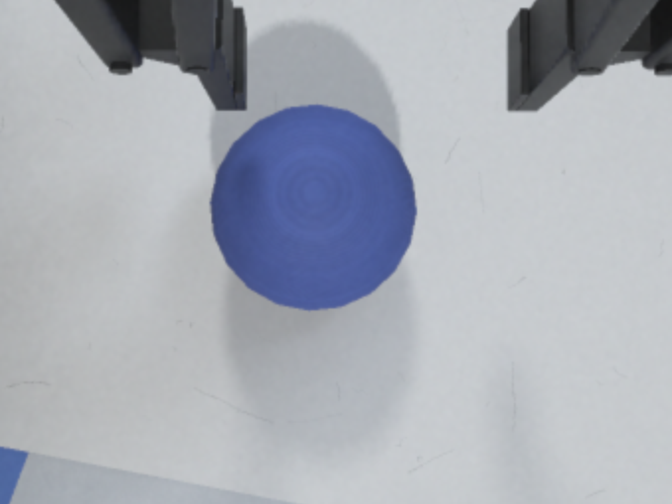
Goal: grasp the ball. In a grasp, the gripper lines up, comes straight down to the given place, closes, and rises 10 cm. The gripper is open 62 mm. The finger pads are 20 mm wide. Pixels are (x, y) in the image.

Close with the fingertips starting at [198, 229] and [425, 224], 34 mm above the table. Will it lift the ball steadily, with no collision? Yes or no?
Yes
